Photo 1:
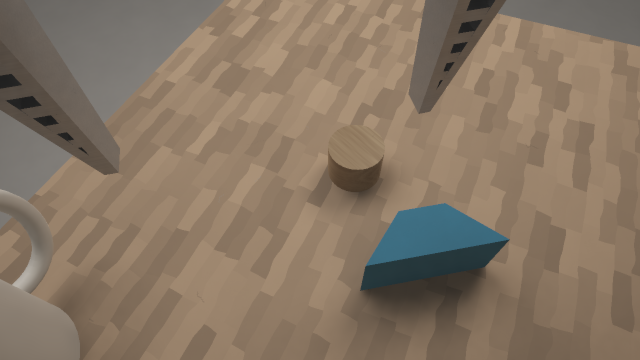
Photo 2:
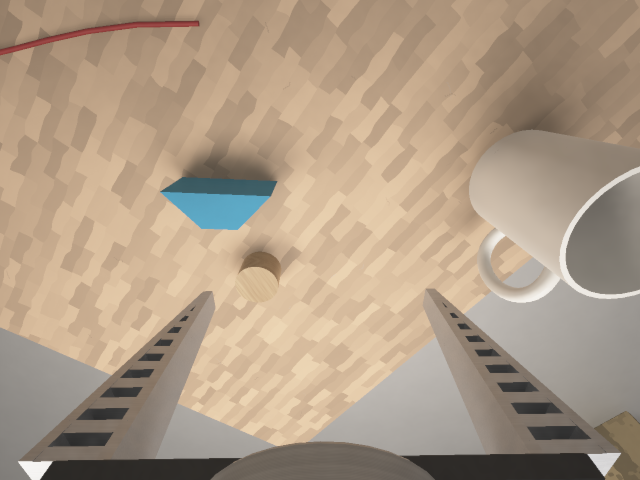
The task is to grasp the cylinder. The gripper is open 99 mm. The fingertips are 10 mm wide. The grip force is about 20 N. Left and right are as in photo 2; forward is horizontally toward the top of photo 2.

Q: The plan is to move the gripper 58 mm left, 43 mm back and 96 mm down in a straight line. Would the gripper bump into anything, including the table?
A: No.
